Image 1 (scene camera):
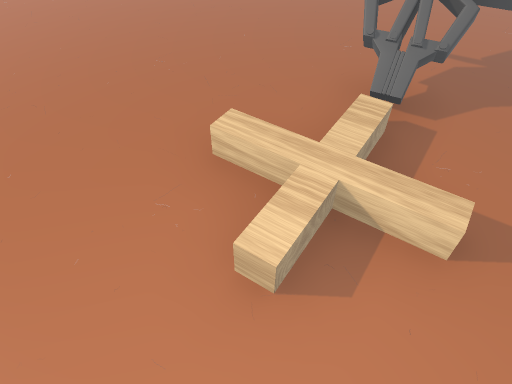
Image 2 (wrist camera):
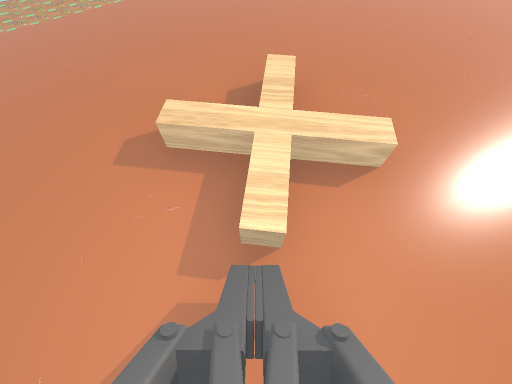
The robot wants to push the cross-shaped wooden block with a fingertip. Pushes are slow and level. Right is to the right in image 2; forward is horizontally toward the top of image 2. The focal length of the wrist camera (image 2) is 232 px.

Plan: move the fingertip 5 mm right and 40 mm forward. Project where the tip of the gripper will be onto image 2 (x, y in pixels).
[264, 198]

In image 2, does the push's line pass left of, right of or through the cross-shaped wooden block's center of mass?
Through it

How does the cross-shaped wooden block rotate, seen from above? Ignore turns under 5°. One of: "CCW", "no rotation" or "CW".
no rotation

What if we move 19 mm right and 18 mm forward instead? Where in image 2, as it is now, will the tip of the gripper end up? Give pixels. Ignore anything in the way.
[296, 239]
